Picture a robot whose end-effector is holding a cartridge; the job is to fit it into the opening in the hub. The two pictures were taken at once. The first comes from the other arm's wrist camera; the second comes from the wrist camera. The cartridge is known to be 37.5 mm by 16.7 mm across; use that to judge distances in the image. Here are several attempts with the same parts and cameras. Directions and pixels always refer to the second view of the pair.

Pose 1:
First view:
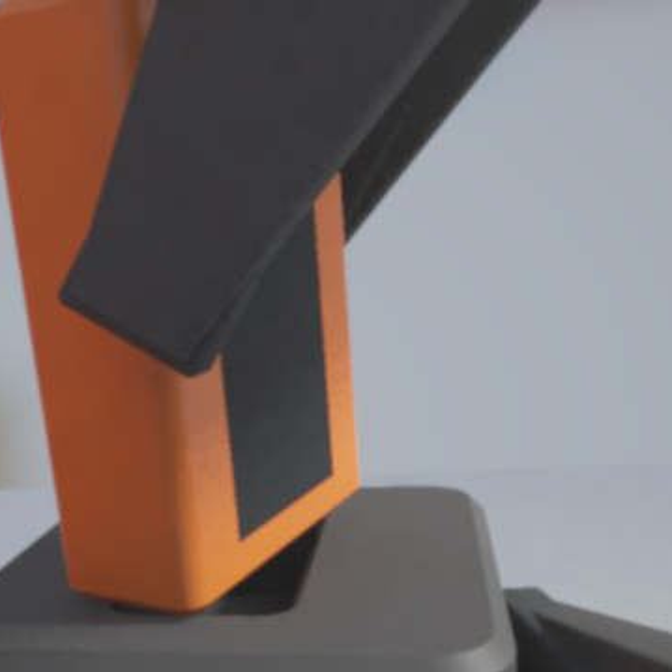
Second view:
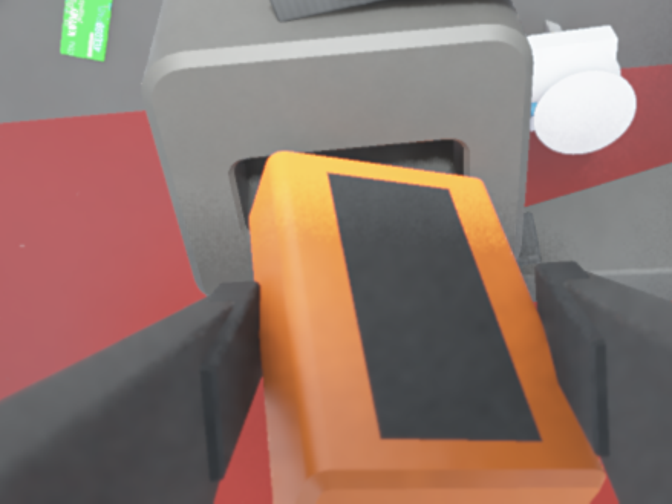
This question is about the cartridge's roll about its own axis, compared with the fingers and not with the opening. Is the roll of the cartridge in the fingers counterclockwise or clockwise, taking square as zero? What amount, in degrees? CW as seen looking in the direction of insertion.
clockwise, 22 degrees

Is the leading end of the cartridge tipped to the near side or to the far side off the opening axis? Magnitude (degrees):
near side, 1 degree

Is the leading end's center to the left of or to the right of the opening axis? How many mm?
right, 2 mm

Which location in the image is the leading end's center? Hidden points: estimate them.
(367, 197)

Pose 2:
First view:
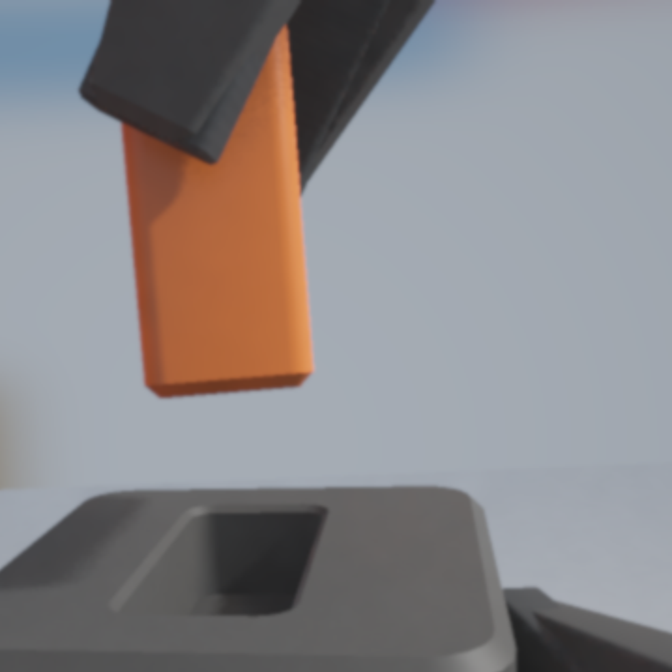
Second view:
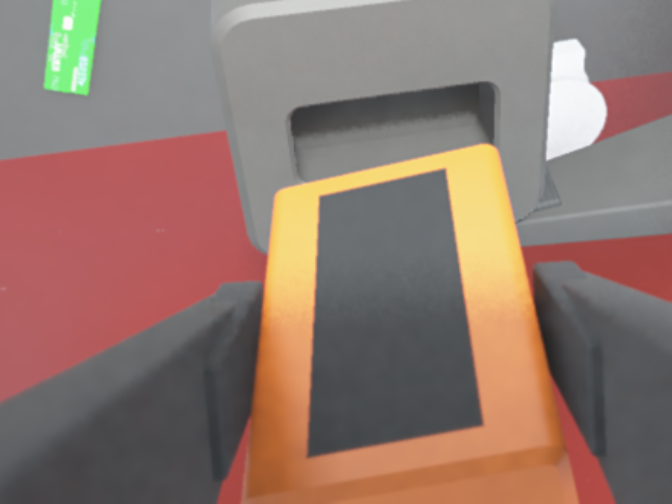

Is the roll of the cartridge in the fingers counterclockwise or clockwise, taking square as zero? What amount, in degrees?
counterclockwise, 12 degrees

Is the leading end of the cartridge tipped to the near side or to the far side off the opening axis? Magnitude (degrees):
near side, 1 degree

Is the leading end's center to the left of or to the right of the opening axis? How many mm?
left, 4 mm

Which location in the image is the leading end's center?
(393, 198)

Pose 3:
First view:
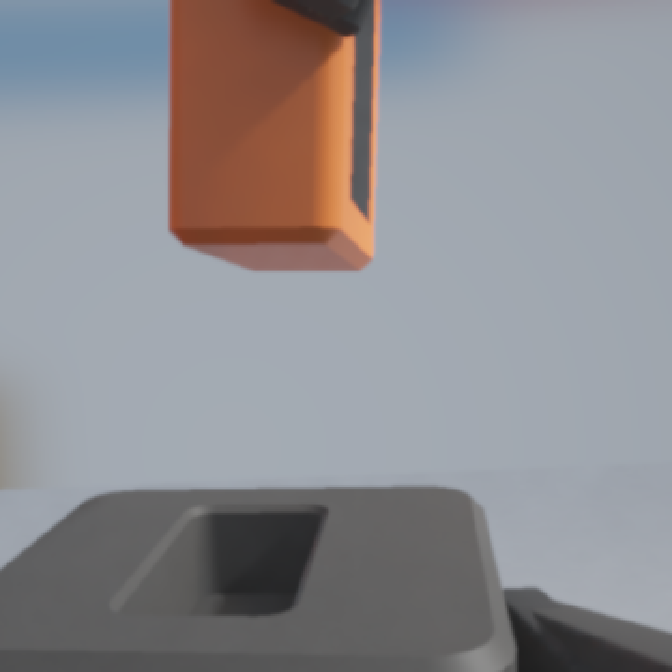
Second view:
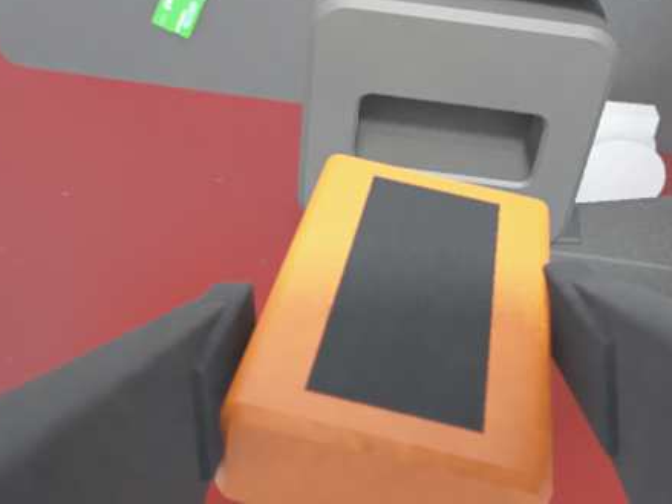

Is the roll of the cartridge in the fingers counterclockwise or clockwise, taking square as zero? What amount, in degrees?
clockwise, 13 degrees

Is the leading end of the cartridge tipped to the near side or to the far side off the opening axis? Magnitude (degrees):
far side, 4 degrees

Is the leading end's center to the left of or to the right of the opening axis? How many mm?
left, 3 mm

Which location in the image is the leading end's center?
(430, 212)

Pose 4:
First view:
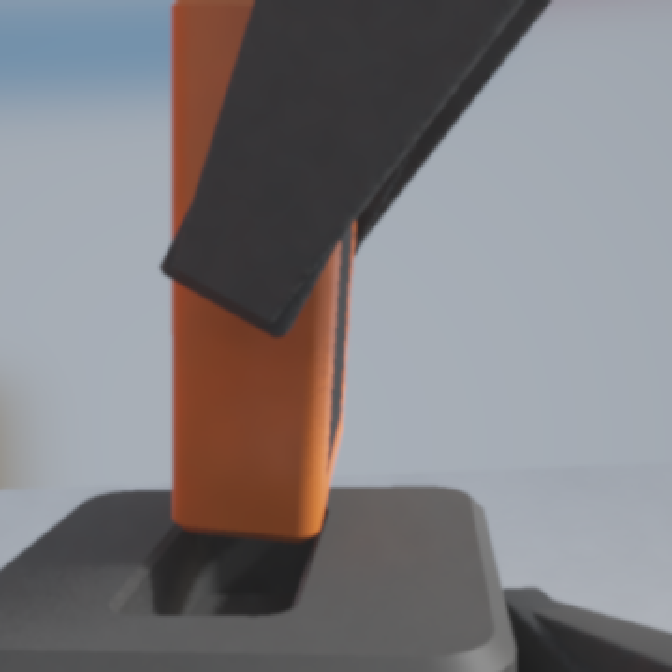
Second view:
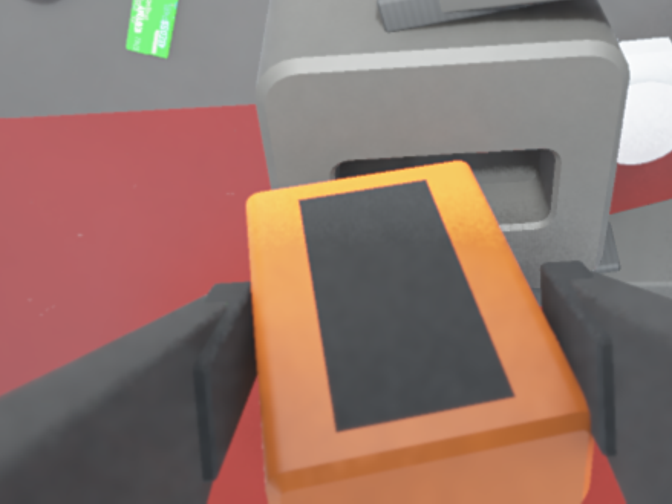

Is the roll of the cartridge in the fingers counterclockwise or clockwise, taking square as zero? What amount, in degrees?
0 degrees

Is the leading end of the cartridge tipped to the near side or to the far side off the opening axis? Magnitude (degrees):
far side, 6 degrees

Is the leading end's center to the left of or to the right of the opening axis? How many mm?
left, 15 mm

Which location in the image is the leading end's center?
(361, 212)
